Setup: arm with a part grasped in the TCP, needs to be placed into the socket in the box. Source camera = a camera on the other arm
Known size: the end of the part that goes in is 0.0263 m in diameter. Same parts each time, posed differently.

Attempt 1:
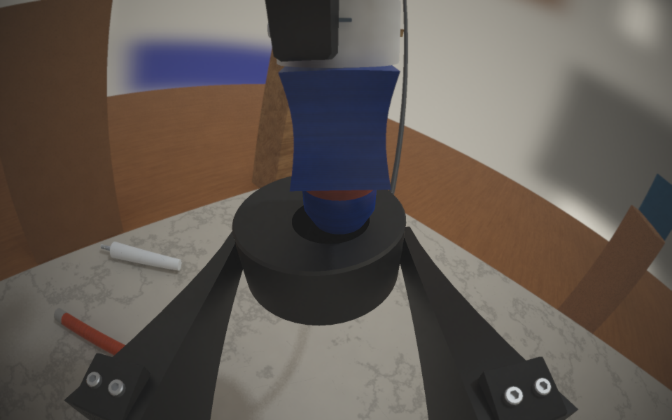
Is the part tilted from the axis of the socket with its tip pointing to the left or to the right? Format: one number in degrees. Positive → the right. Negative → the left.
-0.3
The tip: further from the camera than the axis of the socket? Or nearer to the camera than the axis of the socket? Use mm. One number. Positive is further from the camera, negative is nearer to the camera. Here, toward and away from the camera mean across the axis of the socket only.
-0.6
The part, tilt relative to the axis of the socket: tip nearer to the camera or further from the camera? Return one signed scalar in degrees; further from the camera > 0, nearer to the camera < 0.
2.0
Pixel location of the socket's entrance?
[330, 218]
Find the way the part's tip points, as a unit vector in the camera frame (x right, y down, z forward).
[0.01, 0.81, 0.58]
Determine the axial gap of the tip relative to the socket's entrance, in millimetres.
0.9 mm

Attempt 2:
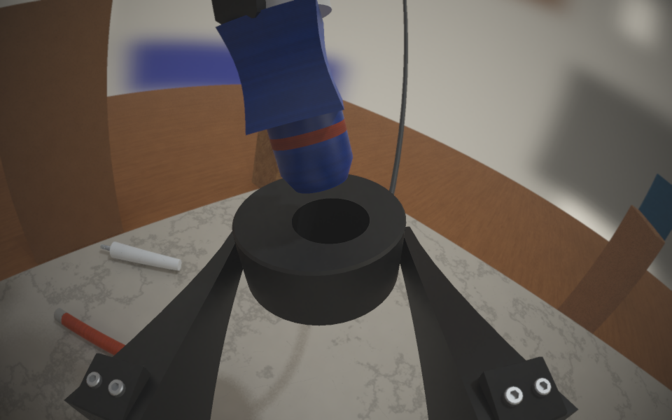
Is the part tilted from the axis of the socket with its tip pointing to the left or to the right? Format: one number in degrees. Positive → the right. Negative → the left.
11.7
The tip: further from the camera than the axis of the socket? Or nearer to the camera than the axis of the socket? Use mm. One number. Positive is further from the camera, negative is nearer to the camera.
1.3
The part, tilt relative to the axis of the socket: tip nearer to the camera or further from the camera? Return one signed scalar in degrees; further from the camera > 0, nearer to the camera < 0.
-9.2
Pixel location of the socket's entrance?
[330, 218]
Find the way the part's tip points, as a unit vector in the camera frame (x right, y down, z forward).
[0.23, 0.88, 0.41]
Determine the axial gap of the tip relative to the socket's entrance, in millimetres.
15.5 mm

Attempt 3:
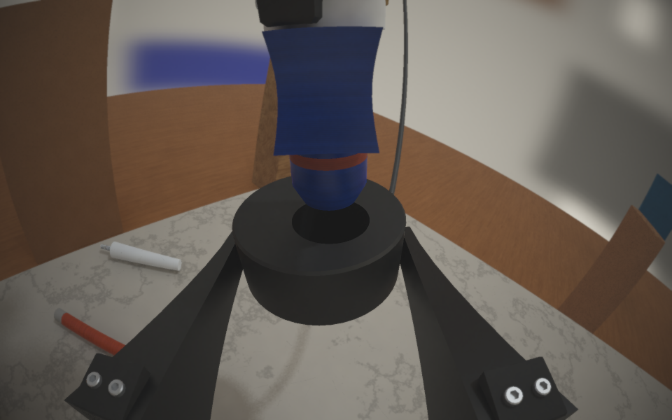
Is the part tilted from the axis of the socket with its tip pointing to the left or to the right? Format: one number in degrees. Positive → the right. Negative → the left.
0.0
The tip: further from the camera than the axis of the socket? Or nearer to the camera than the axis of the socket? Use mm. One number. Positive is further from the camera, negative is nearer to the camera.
0.0
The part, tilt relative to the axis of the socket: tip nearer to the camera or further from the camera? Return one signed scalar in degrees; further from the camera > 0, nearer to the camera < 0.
0.0
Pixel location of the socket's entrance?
[330, 218]
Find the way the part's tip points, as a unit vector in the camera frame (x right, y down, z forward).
[0.02, 0.83, 0.56]
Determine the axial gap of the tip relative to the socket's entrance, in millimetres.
10.4 mm

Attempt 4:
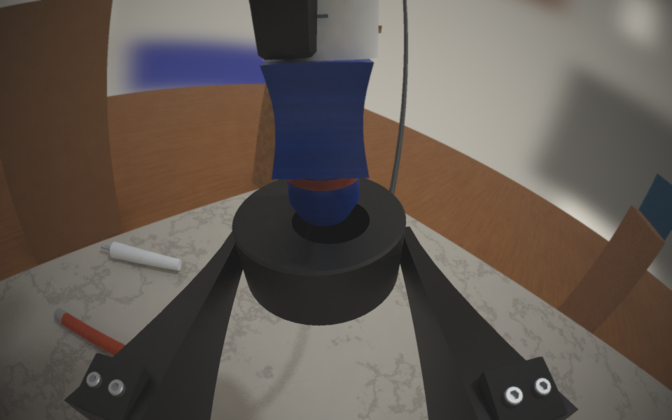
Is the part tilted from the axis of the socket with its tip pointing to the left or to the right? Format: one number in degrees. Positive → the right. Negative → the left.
-0.7
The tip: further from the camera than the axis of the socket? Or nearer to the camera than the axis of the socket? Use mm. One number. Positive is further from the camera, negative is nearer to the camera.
3.0
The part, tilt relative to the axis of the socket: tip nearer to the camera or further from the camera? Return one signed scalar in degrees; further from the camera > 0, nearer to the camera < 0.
0.3
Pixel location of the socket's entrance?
[330, 218]
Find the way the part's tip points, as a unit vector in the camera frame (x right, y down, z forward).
[0.01, 0.83, 0.56]
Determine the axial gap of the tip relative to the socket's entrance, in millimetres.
1.8 mm

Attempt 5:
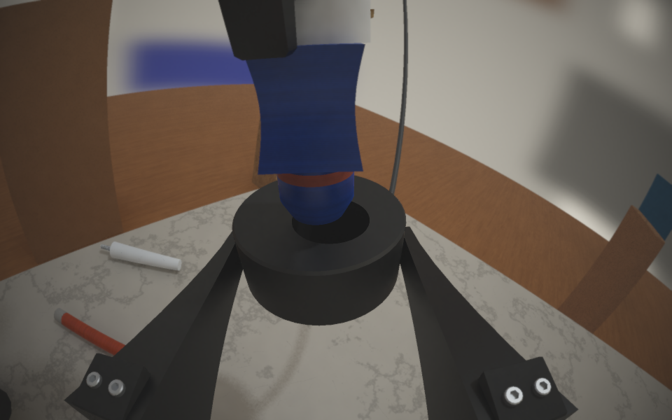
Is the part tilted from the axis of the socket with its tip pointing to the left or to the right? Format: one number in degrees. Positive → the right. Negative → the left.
0.0
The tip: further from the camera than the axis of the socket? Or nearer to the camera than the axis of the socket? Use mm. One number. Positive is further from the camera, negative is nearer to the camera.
-2.1
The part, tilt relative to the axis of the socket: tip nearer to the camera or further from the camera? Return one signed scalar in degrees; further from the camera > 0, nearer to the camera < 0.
0.0
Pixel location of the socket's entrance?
[330, 218]
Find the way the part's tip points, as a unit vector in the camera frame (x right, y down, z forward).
[0.02, 0.83, 0.56]
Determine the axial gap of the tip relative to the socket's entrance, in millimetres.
6.1 mm

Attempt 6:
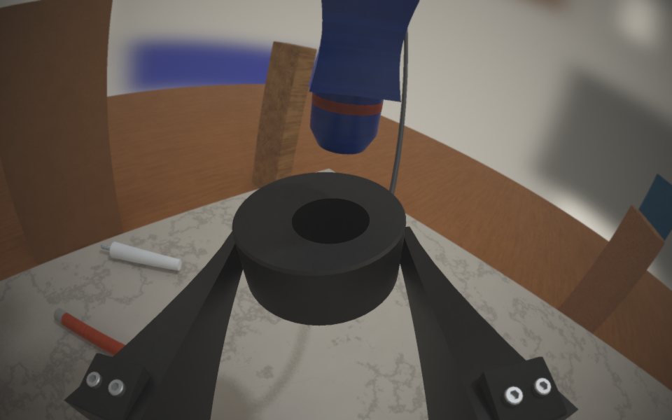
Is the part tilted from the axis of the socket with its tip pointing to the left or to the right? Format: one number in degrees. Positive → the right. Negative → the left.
-7.4
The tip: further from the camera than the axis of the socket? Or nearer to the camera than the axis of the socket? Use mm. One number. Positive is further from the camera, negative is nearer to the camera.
18.2
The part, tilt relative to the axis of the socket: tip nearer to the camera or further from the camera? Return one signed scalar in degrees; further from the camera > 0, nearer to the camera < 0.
3.3
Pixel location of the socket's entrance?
[330, 218]
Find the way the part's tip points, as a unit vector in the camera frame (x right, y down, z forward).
[-0.11, 0.79, 0.60]
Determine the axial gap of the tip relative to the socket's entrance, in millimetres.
23.6 mm

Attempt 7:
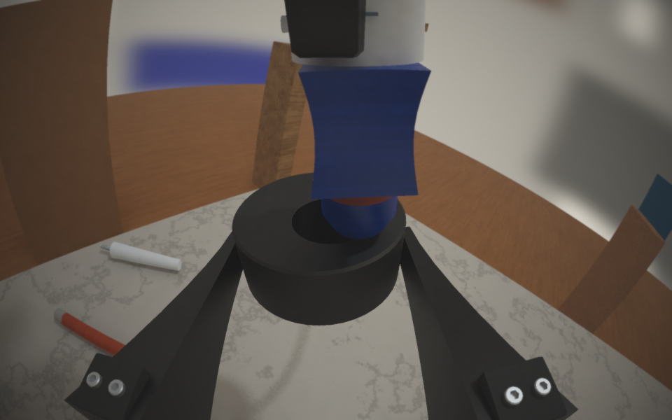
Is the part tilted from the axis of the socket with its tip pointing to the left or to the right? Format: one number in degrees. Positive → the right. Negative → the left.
1.3
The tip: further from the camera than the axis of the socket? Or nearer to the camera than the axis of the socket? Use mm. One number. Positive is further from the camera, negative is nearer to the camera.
-4.9
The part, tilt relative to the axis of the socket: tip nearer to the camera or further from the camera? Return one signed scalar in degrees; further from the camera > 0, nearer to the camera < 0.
3.9
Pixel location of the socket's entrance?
[330, 218]
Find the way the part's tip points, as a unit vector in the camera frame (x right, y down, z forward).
[0.04, 0.79, 0.61]
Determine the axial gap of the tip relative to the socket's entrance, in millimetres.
2.6 mm

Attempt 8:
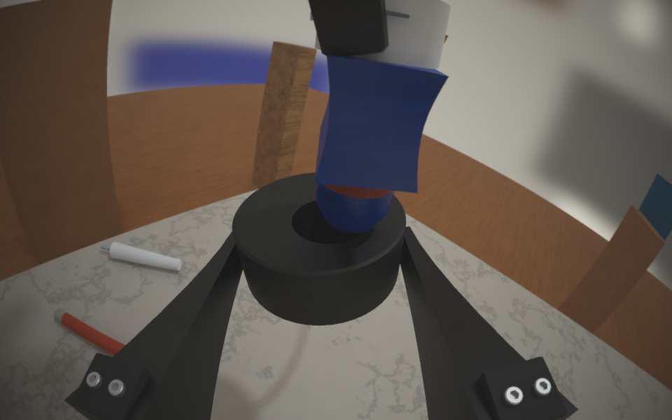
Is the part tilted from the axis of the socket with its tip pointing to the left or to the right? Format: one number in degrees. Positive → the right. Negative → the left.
-7.5
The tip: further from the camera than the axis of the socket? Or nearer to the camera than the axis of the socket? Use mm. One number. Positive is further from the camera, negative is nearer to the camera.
-2.8
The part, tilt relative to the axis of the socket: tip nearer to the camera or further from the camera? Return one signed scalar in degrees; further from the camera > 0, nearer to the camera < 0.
2.3
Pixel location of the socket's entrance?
[330, 218]
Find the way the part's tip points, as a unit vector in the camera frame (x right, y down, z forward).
[-0.11, 0.80, 0.58]
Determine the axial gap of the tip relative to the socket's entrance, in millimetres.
3.2 mm
